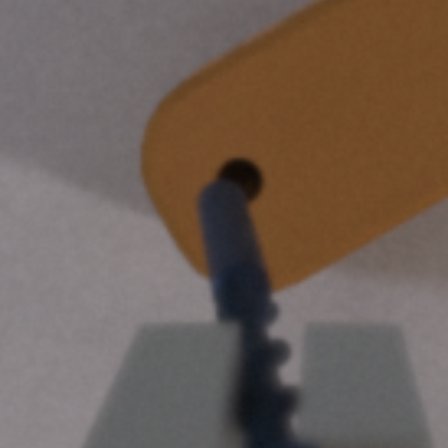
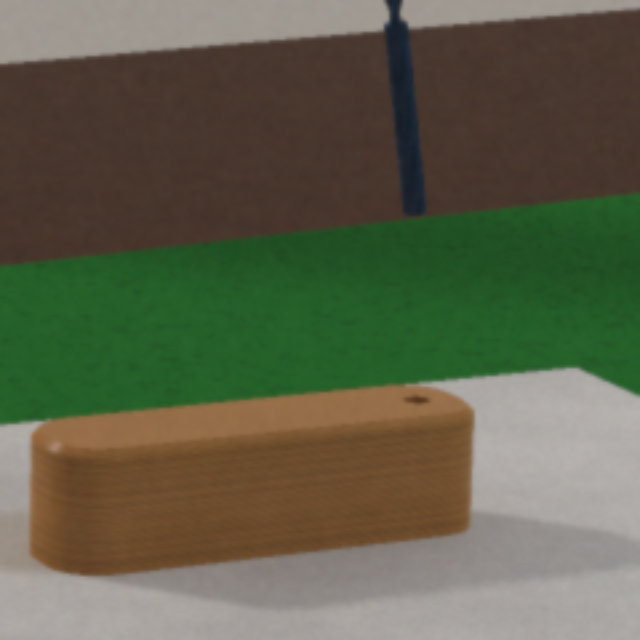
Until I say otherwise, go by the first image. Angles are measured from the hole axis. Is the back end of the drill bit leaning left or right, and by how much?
Right, 8°

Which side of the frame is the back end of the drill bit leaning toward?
Right

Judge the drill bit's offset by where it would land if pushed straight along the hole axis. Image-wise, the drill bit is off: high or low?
High

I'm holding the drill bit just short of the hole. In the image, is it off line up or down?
up

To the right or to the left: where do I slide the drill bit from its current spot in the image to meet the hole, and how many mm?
To the left, 1 mm

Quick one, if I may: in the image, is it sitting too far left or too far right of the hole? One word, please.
right

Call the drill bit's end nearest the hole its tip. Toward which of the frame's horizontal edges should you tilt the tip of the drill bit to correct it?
Toward the bottom edge

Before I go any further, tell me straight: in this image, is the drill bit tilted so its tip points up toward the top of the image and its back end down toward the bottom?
Yes

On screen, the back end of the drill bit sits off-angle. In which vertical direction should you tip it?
Up
